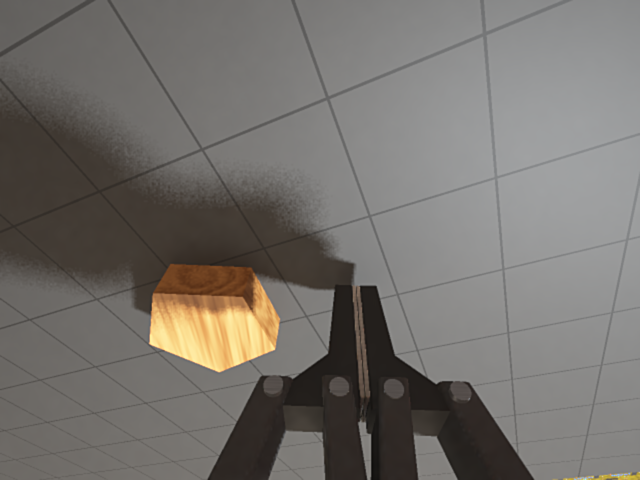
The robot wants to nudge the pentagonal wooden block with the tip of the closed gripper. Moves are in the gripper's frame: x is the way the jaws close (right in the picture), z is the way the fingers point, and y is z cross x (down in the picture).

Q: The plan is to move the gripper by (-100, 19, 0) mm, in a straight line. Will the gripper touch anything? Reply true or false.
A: true

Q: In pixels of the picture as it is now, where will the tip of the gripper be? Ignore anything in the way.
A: (83, 326)

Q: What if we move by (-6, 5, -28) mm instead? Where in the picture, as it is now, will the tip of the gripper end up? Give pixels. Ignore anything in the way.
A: (335, 386)

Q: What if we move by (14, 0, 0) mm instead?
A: (396, 300)
